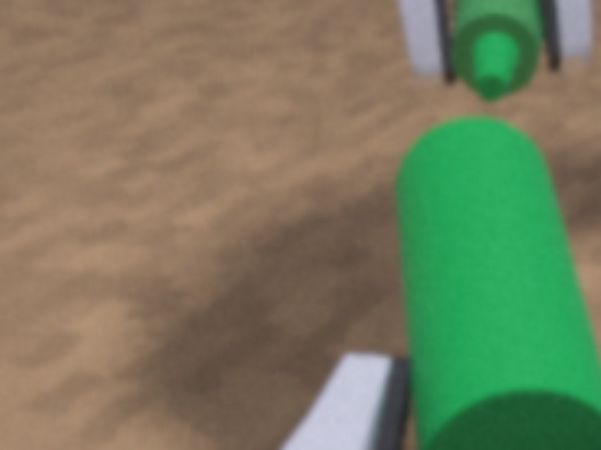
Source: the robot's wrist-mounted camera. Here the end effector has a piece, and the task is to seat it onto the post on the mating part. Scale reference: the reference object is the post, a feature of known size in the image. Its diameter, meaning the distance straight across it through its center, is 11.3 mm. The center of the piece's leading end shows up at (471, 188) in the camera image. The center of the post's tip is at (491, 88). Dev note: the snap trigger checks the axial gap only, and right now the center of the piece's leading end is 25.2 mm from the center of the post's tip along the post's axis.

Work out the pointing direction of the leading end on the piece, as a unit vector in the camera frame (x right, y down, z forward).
[-0.09, -0.60, 0.79]
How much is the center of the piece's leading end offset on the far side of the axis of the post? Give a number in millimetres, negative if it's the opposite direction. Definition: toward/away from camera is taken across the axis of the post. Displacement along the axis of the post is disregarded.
-1.6
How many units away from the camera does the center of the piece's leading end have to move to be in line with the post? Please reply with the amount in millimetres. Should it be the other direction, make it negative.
+1.6
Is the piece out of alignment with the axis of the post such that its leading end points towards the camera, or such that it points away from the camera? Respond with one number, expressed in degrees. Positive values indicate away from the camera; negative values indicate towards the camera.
+3
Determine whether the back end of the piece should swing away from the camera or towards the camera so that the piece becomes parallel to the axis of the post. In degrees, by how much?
away, 3 degrees
